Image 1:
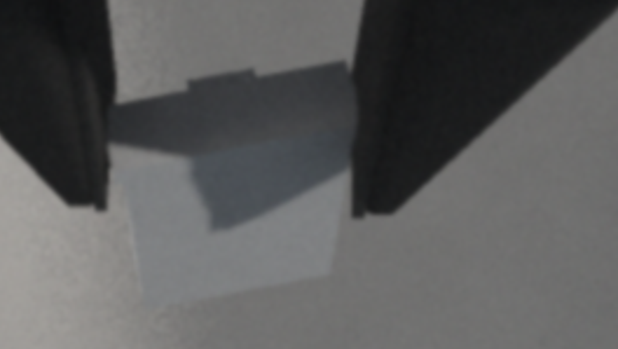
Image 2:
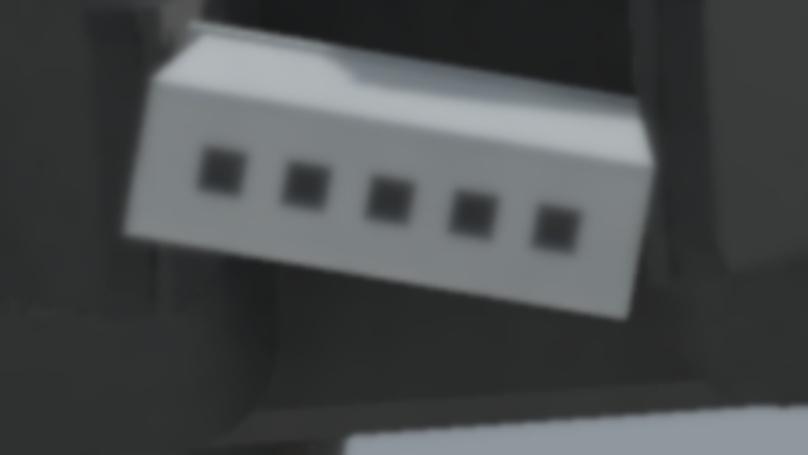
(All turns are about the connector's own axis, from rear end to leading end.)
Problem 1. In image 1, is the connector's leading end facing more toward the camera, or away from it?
away

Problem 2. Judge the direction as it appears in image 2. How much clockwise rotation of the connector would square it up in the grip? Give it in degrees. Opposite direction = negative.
-14

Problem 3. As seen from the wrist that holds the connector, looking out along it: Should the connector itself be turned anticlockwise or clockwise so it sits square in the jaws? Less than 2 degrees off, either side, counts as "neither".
clockwise

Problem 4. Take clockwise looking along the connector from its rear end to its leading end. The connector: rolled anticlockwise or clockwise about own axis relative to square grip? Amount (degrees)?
anticlockwise, 14 degrees

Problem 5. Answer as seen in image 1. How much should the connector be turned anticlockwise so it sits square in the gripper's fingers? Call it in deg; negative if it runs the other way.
-14
